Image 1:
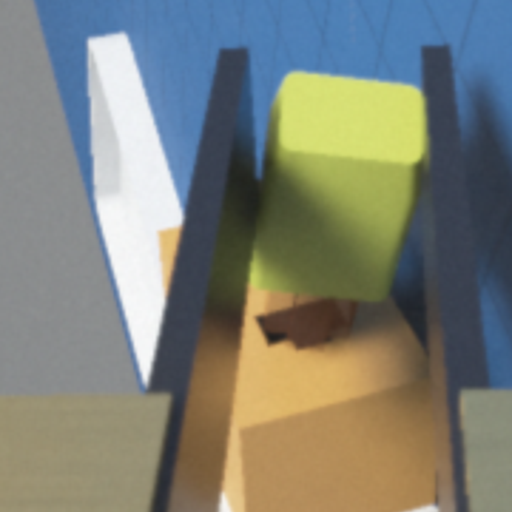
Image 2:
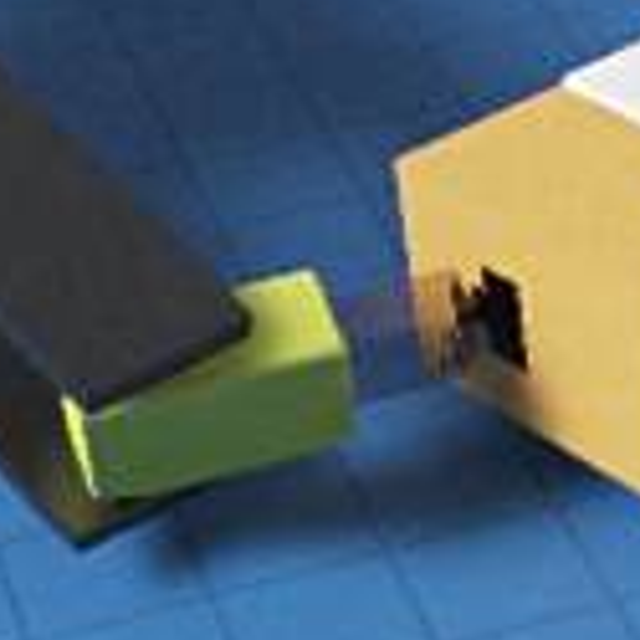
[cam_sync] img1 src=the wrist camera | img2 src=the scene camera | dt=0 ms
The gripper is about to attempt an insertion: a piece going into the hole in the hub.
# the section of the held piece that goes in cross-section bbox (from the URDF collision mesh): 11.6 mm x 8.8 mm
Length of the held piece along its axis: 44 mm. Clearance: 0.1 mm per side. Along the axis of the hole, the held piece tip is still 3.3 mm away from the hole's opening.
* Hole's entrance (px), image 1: (301,321)
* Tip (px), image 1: (306,314)
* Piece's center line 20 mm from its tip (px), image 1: (325,234)
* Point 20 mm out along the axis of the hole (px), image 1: (297,203)
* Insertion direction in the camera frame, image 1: [0.00, 0.84, 0.54]
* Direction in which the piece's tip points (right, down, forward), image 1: [-0.15, 0.60, 0.79]
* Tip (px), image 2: (465,321)
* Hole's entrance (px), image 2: (504,319)
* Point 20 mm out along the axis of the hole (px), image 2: (361,391)
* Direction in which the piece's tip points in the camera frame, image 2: [0.90, -0.28, 0.33]
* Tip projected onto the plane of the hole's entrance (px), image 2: (488,309)
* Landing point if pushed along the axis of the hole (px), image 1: (307,333)

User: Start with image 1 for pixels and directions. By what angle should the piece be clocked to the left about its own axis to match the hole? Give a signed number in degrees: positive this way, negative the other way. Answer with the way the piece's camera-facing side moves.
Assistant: -21

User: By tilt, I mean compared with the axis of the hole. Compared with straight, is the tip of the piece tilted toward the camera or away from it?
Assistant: The tip is tilted 20° away from the camera.

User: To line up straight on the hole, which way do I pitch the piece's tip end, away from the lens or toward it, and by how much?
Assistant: Toward the lens, 20°

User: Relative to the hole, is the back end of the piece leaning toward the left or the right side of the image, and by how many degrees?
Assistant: Toward the right side, 8 degrees

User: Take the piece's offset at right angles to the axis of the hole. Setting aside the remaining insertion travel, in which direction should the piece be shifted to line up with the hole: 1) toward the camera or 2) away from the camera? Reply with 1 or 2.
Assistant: 2

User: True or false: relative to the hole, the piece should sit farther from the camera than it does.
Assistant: True

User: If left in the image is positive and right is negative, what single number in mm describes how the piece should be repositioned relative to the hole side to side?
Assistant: +0.7 mm

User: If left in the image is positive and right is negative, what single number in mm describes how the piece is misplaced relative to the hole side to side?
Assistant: -0.7 mm
